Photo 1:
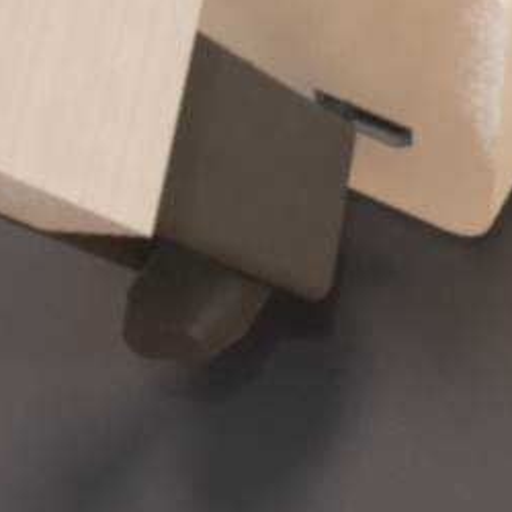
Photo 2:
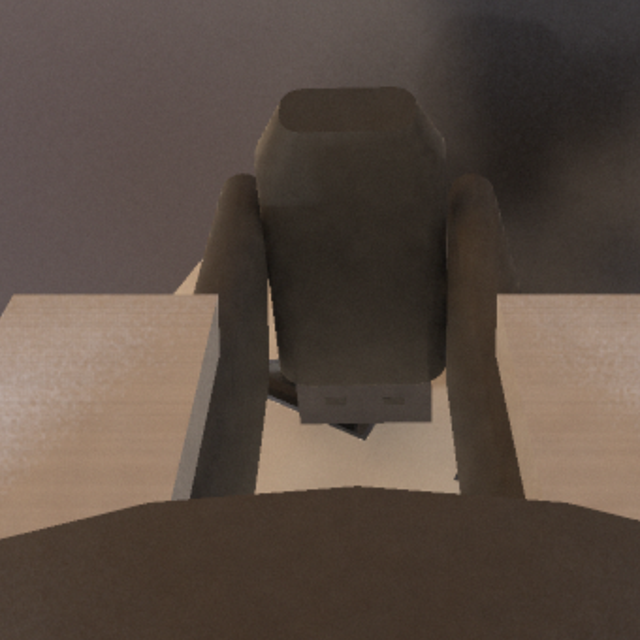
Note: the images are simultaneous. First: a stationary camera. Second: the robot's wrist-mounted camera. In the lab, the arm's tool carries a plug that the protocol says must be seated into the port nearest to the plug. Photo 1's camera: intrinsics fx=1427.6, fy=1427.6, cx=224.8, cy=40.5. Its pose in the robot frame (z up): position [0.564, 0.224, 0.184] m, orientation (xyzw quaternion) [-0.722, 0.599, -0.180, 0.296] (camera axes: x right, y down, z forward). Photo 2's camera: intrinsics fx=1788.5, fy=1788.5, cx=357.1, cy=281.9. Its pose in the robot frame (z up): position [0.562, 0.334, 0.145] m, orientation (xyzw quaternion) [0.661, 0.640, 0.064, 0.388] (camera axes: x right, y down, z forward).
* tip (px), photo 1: (313, 113)
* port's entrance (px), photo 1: (363, 121)
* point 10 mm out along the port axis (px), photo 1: (329, 172)
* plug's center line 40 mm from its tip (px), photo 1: (184, 312)
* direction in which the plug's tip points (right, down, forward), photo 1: [0.44, -0.58, 0.68]
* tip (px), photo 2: (366, 407)
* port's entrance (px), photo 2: (311, 394)
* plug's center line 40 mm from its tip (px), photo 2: (350, 152)
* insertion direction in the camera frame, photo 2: [-0.13, 0.71, 0.69]
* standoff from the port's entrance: 2.6 mm
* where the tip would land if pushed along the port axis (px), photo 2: (363, 423)
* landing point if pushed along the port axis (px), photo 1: (322, 100)
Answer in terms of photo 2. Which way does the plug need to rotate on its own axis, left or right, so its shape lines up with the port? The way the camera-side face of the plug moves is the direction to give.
left
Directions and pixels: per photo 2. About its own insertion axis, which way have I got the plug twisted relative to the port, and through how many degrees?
Counterclockwise, through 24 degrees.
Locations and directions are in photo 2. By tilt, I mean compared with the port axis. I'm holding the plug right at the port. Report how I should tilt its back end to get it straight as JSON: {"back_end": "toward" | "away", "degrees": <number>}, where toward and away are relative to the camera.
{"back_end": "away", "degrees": 8}
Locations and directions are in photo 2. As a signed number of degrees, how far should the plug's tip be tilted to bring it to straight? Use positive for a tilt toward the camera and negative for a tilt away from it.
+8°
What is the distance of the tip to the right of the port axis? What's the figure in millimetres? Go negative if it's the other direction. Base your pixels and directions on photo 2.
6.1
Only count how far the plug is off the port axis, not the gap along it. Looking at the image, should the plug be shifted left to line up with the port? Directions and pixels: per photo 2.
Yes
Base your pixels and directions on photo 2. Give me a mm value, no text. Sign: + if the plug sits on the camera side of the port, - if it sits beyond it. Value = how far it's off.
2.8
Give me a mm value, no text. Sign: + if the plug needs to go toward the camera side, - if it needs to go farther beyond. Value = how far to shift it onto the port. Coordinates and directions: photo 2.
-2.8
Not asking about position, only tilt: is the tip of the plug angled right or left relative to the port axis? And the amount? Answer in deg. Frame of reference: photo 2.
right, 9 degrees
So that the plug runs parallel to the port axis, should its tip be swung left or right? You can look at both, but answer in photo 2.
left
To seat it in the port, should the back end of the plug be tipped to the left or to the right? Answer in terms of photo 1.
left
